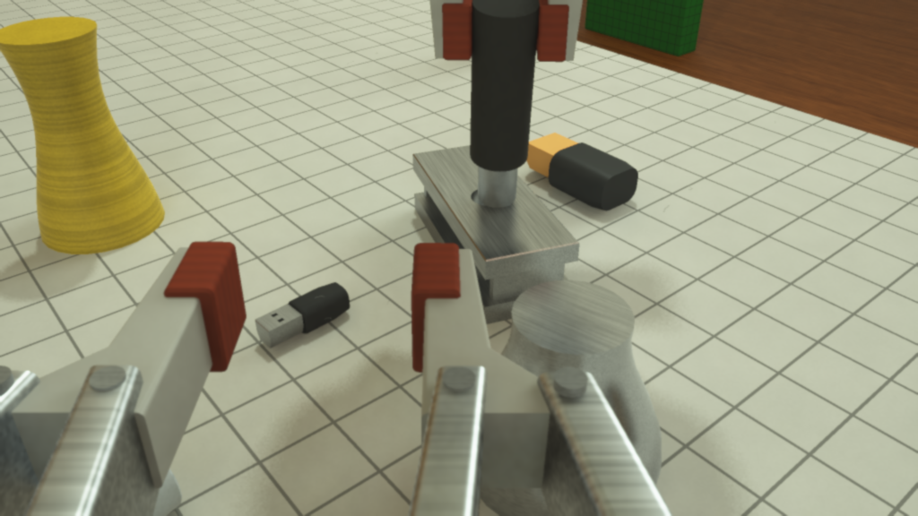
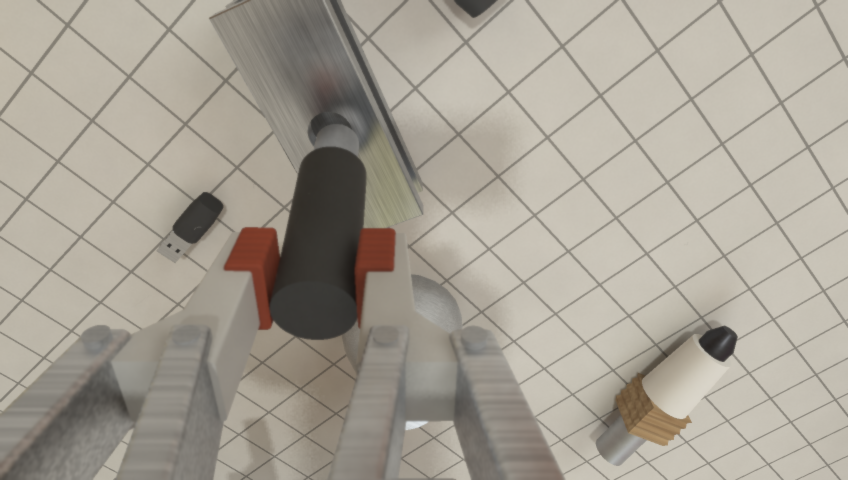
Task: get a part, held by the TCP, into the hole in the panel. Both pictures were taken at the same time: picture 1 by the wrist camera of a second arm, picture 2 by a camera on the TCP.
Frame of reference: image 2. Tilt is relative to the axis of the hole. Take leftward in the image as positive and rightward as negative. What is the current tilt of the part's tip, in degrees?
4°

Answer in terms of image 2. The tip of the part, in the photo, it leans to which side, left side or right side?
left

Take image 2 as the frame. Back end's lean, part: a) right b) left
a

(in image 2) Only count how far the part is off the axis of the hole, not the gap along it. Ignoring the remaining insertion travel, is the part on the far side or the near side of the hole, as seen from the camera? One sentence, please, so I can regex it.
It is on the far side.

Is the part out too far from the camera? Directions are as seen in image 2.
Yes

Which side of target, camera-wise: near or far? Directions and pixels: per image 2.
Far.

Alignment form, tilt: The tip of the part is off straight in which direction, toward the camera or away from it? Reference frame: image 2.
The tip is off straight by 9° toward the camera.

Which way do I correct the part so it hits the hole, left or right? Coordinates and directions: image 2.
left
